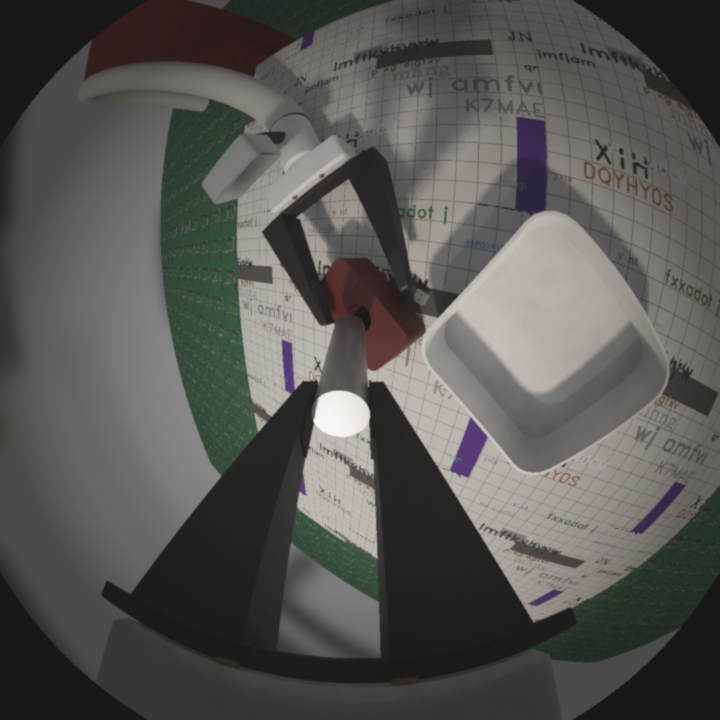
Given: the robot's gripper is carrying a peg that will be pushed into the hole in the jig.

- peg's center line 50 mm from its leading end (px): (346, 354)
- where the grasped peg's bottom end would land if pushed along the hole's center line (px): (360, 325)
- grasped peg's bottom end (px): (349, 329)
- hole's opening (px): (358, 318)

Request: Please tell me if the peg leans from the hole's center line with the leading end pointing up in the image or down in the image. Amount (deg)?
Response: up, 17°

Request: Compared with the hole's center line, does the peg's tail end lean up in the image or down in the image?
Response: down
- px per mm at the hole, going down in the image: 1.1
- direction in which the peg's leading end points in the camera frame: [0.00, -0.44, 0.90]

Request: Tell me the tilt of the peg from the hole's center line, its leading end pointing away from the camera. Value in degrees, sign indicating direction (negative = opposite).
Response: +31

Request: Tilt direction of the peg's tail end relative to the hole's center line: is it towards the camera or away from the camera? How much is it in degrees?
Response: towards, 31°
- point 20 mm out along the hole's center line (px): (344, 323)
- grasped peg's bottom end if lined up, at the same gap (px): (347, 322)
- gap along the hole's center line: 16.7 mm
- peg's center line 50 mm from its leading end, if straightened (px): (307, 346)
